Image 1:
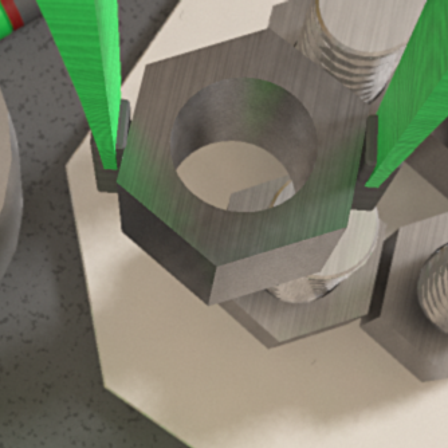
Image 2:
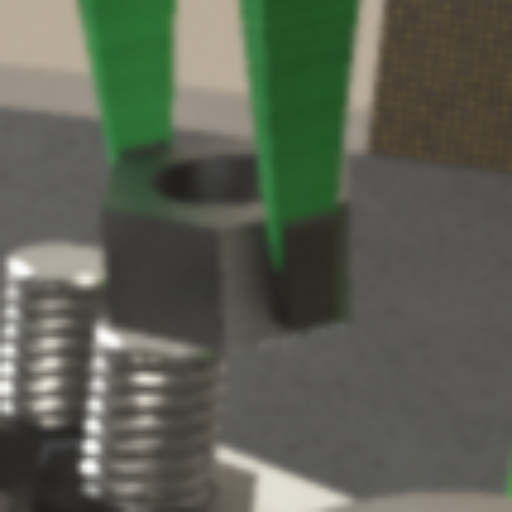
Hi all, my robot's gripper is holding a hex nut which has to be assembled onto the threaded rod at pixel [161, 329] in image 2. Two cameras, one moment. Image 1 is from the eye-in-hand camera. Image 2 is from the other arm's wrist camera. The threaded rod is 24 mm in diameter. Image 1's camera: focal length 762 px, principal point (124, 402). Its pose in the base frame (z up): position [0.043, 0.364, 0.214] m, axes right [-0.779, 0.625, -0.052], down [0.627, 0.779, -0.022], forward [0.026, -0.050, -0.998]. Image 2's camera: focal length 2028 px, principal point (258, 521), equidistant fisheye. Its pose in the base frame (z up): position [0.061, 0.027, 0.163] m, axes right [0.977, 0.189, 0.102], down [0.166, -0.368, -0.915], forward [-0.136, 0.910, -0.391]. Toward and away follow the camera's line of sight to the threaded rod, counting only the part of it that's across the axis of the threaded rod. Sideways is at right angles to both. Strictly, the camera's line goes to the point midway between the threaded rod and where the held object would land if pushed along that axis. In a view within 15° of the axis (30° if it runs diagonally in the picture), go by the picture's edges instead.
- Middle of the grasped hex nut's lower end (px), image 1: (231, 199)
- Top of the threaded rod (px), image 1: (323, 223)
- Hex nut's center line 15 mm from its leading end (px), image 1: (240, 159)
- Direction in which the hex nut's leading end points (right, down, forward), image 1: [0.04, 0.19, 0.98]
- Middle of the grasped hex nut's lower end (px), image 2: (233, 298)
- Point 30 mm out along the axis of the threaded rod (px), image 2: (177, 159)
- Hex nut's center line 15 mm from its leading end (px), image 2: (229, 211)
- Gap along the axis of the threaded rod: 11.8 mm
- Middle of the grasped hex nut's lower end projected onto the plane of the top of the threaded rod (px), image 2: (226, 367)
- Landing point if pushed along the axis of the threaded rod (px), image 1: (226, 215)

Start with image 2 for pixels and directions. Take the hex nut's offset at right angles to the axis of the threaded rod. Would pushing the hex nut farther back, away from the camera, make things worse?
No

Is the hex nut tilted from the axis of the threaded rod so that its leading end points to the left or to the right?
Right

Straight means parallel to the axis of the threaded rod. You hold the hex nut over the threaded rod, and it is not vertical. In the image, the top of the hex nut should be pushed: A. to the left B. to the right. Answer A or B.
B

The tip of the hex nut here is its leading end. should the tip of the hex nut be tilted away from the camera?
no

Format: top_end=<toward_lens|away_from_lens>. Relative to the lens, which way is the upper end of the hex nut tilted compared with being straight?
top_end=toward_lens
